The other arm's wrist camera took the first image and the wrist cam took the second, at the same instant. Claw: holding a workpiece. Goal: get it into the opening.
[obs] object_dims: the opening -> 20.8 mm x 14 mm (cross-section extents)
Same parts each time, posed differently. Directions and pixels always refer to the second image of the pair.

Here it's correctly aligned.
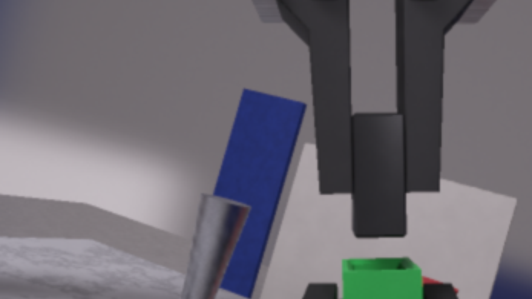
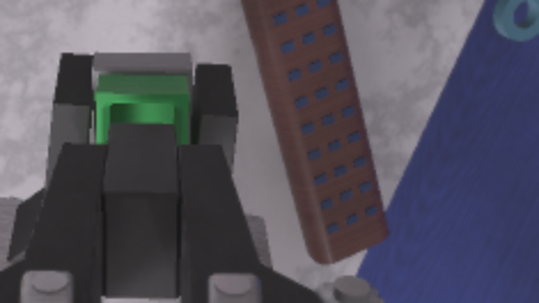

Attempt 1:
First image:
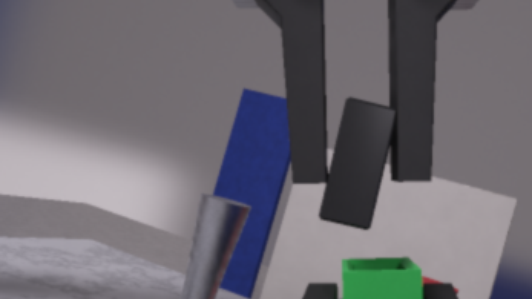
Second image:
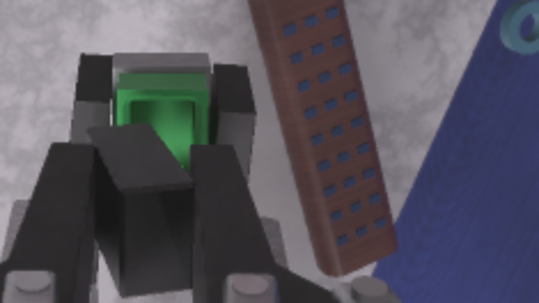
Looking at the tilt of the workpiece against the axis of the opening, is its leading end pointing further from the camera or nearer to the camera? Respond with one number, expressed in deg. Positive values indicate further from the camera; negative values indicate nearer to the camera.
1
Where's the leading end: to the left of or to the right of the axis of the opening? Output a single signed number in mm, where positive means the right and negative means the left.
-9.1
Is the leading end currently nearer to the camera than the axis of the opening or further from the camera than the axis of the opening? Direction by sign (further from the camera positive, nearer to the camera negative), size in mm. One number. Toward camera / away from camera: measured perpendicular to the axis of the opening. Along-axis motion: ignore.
0.5
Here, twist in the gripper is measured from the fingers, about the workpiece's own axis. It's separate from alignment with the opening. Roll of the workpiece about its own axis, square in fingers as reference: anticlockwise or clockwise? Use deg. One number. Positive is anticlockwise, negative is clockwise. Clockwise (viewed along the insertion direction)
0
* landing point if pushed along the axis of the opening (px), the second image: (119, 149)

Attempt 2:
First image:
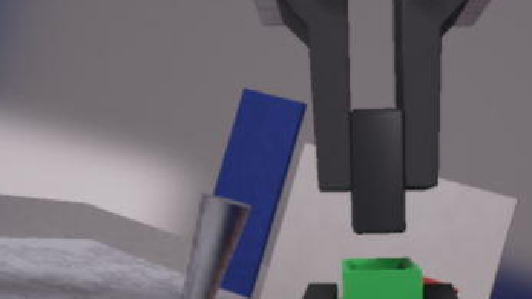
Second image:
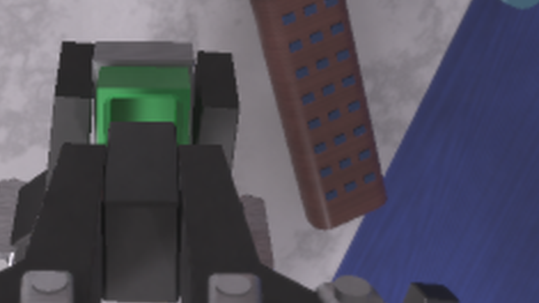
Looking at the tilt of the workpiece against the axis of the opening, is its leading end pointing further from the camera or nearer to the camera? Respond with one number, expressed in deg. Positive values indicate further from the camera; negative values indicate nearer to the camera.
0
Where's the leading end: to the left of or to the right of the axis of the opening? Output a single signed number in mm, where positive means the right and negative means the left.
-0.2
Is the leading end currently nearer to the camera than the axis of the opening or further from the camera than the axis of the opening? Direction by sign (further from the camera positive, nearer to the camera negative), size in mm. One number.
-0.2
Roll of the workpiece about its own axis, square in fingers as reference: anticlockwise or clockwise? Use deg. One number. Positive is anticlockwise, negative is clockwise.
0
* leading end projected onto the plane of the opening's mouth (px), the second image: (142, 144)
